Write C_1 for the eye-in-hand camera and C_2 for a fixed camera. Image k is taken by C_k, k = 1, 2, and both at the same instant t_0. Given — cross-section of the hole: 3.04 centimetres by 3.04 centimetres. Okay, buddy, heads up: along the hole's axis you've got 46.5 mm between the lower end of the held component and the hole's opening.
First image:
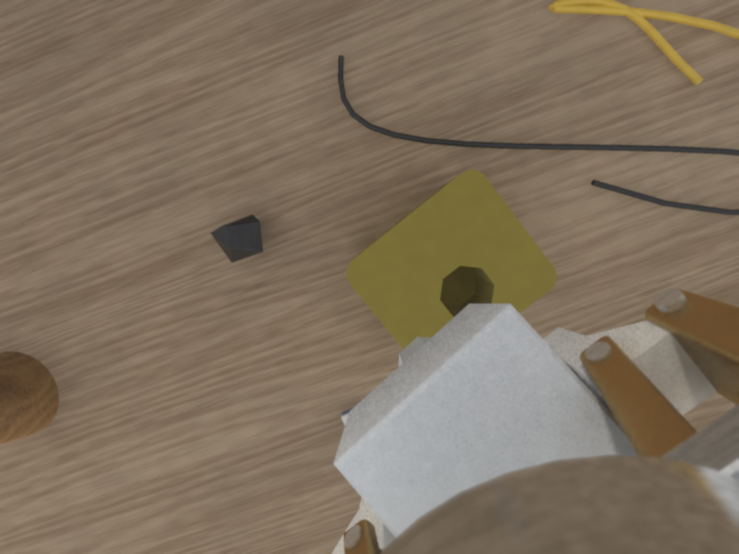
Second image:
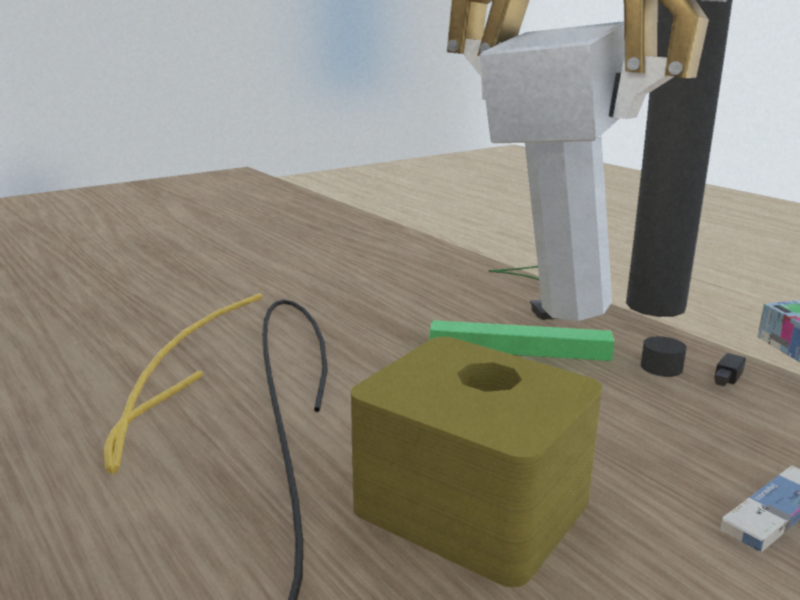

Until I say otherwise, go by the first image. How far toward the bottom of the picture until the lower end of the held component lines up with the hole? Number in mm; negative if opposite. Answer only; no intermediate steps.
-29

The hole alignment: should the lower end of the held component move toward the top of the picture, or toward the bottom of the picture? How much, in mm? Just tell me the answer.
up, 29 mm

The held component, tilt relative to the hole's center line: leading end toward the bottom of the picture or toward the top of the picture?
down

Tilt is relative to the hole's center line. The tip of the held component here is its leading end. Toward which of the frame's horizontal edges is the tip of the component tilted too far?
Toward the bottom edge
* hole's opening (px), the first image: (467, 292)
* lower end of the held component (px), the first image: (428, 367)
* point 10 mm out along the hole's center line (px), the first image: (471, 295)
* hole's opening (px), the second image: (489, 376)
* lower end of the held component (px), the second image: (576, 304)
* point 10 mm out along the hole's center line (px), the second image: (490, 358)
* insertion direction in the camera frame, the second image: [-0.01, 0.93, 0.37]
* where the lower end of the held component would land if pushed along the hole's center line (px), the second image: (567, 395)
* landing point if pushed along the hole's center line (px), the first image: (418, 339)

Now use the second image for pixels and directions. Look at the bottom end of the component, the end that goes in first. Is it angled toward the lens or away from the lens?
away

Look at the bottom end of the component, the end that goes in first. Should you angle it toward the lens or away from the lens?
toward

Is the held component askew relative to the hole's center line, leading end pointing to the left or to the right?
right

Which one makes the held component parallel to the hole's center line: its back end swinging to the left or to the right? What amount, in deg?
right, 10°
